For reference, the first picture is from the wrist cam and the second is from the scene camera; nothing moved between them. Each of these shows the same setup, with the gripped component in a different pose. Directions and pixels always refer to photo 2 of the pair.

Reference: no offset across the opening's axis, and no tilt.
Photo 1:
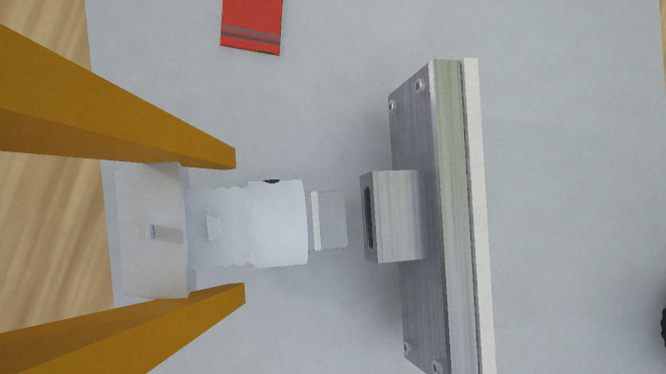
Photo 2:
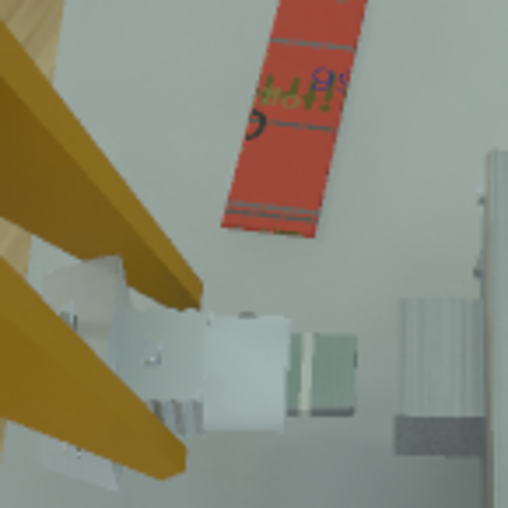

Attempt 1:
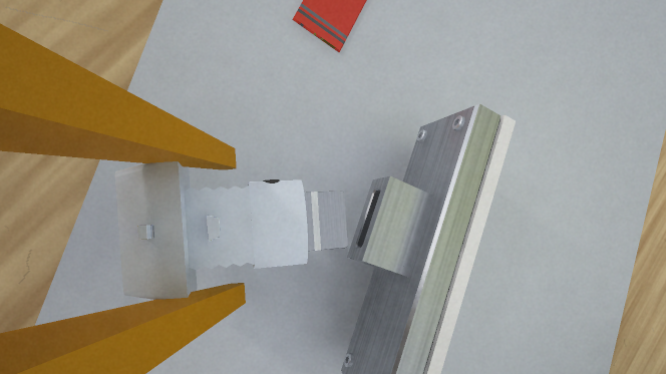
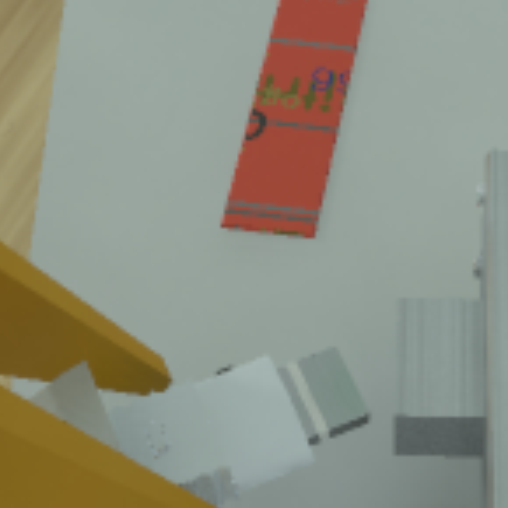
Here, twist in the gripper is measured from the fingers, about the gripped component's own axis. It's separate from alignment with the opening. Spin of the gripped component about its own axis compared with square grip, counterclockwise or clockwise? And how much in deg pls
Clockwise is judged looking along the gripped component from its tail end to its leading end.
0.0°
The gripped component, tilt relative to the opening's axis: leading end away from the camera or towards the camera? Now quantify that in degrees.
9.4° away
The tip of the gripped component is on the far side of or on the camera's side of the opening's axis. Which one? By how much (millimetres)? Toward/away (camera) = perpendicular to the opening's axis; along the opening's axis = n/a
3.1 mm to the camera's side

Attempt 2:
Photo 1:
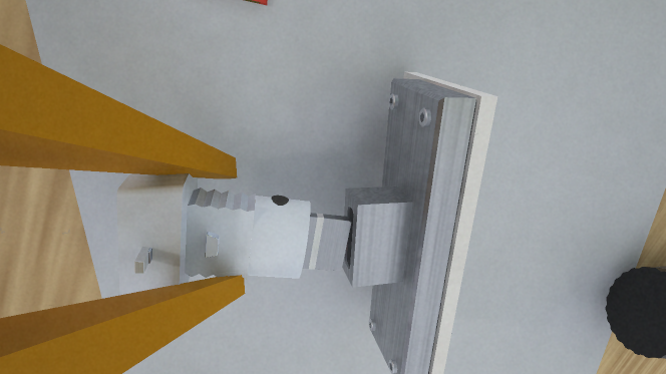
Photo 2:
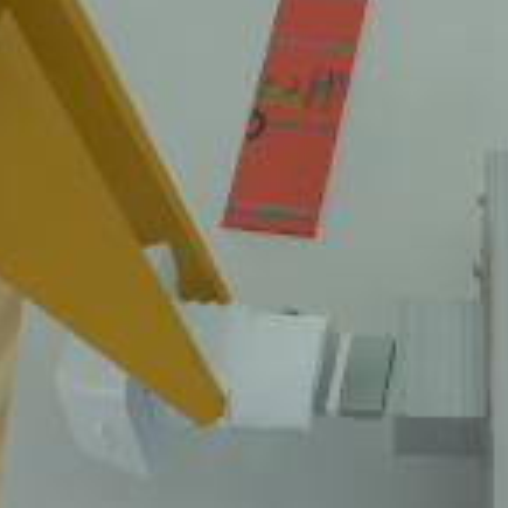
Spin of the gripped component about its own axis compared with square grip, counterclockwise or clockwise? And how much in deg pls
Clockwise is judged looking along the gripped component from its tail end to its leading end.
25.9° clockwise
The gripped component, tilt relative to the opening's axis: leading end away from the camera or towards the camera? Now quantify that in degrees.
8.6° towards
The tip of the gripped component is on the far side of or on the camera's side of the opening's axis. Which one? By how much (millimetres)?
1.6 mm to the camera's side

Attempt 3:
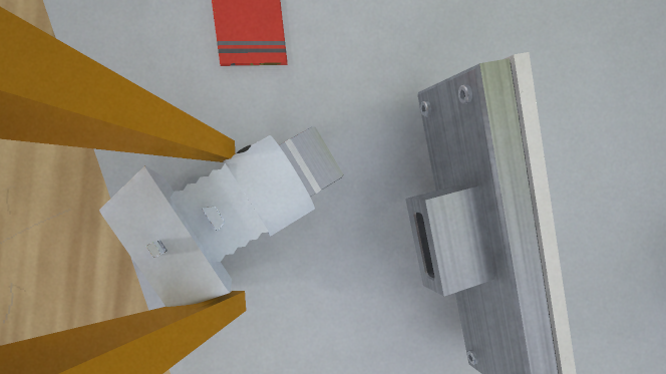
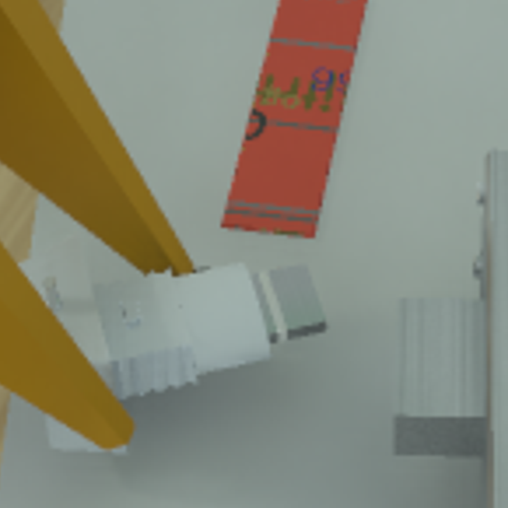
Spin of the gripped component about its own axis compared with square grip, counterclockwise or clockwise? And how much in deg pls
0.3° clockwise
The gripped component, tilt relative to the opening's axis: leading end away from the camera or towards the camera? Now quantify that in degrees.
11.2° away
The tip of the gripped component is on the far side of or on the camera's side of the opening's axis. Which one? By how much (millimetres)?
29.4 mm to the far side

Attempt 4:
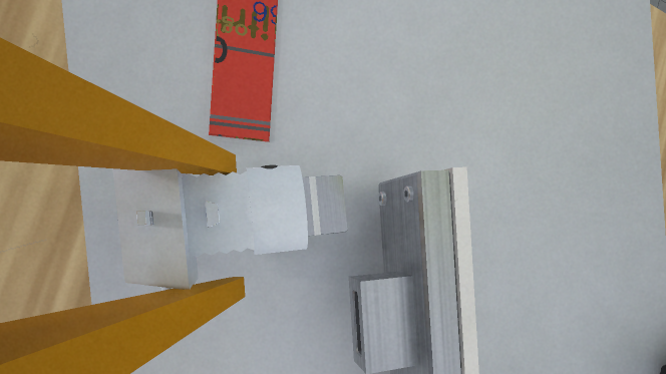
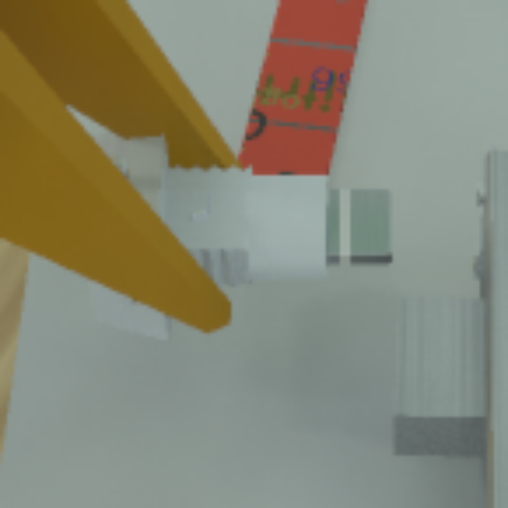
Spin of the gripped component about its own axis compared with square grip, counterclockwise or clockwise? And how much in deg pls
0.0°
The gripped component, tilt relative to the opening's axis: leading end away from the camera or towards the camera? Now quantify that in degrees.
1.0° away
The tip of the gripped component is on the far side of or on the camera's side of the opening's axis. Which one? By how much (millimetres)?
20.3 mm to the far side
